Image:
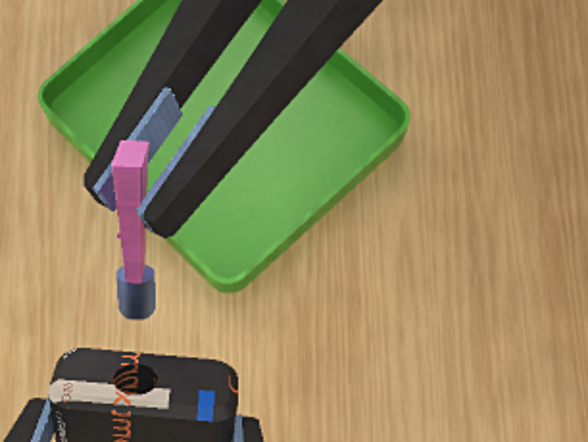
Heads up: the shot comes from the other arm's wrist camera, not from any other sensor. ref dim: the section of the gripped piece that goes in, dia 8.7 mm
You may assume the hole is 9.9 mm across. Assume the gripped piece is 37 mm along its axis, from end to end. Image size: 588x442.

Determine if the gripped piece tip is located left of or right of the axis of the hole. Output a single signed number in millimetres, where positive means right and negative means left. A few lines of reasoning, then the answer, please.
Tip at x=137, y=310, hole at x=135, y=379
Gap along the axis ≈ 3.9 mm
Pushed straight in, it lands at x=137, y=323
Its miss has a component of 1.8 px right
Scale that way ≈ 4.38 px/mm
Offset = 1.8 / 4.38 = 0.4 mm
So: +0.4
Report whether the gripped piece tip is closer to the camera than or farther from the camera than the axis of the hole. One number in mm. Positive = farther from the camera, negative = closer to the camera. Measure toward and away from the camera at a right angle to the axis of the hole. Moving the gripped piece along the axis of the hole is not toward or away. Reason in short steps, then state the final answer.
Tip at x=137, y=310, hole at x=135, y=379
Gap along the axis ≈ 3.9 mm
Pushed straight in, it lands at x=137, y=323
Its miss has a component of 55.0 px farther from the camera
Scale that way ≈ 2.92 px/mm
Offset = 55.0 / 2.92 = 18.8 mm
So: +18.8
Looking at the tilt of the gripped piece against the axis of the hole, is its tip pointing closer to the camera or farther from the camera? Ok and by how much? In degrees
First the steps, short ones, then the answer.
Tip at x=137, y=310
30 mm back along its center line: x=132, y=186
If it were straight, that would be at x=137, y=191
The difference has a component of 5.1 px farther from the camera
At about 2.45 px/mm, that's 5.1 / 2.45 = 2.1 mm
Its tail end leans asin(2.1 / 30) = 4° that way, so its tip points closer to the camera
So: 4° closer
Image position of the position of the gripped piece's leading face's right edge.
x=153, y=310
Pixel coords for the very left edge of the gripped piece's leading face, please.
x=120, y=311
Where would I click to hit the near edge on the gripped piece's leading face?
x=137, y=320
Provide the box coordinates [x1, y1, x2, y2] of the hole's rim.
[112, 363, 157, 395]
